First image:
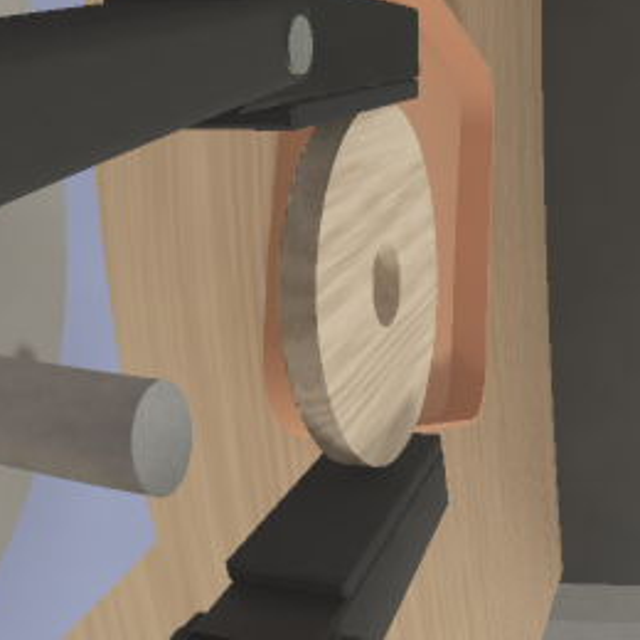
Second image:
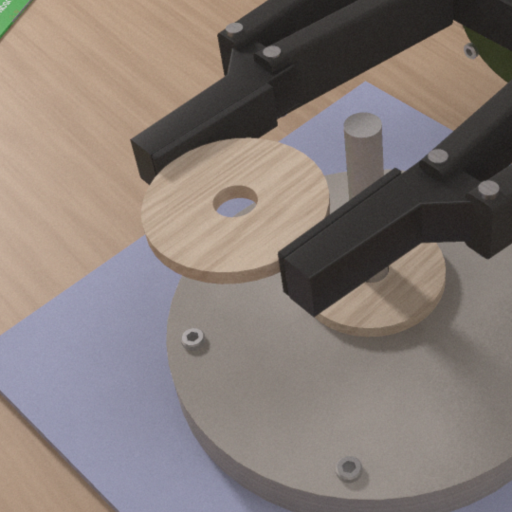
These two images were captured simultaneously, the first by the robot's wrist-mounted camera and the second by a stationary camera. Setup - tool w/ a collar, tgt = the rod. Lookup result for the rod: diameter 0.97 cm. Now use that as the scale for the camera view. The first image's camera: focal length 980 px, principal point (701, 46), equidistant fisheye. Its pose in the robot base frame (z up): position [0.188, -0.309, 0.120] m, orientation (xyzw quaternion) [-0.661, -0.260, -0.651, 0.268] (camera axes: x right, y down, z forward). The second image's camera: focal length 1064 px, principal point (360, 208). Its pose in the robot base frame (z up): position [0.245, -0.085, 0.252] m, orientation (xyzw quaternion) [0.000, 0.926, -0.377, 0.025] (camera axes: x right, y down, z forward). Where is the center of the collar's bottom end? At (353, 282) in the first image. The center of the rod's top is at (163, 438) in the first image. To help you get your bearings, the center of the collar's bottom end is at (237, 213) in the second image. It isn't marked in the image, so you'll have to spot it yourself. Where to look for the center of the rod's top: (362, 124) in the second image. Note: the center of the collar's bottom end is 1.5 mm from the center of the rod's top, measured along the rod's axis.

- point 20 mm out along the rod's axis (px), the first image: (392, 465)
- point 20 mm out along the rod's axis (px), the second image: (358, 61)
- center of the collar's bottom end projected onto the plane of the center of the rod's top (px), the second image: (238, 218)
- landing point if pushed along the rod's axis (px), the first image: (341, 281)

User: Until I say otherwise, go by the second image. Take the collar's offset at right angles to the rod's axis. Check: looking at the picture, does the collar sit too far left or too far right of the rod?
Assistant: Too far left

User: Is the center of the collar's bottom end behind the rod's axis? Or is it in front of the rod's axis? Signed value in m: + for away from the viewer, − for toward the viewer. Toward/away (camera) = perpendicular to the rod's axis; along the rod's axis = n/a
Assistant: -0.028

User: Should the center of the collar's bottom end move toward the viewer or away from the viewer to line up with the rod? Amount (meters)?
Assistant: away, 0.028 m

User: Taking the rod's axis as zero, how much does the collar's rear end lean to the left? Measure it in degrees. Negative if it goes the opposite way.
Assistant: 0

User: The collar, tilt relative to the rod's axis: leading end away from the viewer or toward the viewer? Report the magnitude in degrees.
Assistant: 0°

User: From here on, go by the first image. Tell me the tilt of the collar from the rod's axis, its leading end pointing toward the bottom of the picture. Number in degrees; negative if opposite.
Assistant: 0
